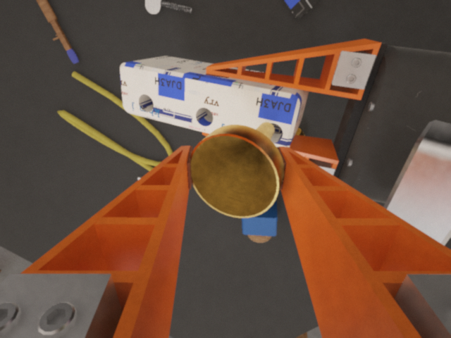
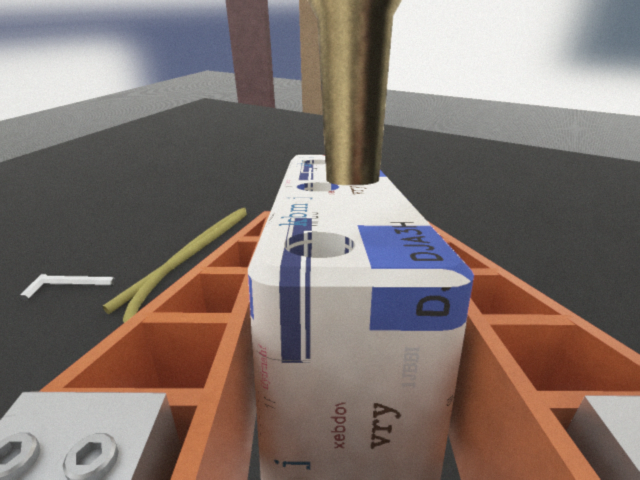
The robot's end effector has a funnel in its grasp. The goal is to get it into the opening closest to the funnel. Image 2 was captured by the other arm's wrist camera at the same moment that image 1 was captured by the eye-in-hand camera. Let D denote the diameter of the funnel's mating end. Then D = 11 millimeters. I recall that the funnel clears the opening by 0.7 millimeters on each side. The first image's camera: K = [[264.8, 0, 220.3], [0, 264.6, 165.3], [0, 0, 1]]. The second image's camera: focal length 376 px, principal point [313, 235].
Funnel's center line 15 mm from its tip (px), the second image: [354, 83]
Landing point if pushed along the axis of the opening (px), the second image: [350, 240]
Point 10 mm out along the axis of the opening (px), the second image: [320, 186]
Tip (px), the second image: [352, 180]
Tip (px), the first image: [266, 129]
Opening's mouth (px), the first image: [272, 133]
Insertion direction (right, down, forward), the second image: [0.00, 0.94, 0.34]
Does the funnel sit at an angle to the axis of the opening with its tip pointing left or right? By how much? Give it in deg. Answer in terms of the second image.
1° right
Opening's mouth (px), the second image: [319, 243]
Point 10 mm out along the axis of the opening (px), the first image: [268, 139]
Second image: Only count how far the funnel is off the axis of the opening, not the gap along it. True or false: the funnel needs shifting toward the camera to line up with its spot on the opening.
True
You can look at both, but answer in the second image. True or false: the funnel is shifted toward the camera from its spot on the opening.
False
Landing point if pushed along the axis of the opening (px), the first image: [271, 123]
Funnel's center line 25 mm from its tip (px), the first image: [253, 147]
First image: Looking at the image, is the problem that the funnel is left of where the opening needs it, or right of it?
It's left of it.
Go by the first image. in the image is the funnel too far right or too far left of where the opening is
too far left
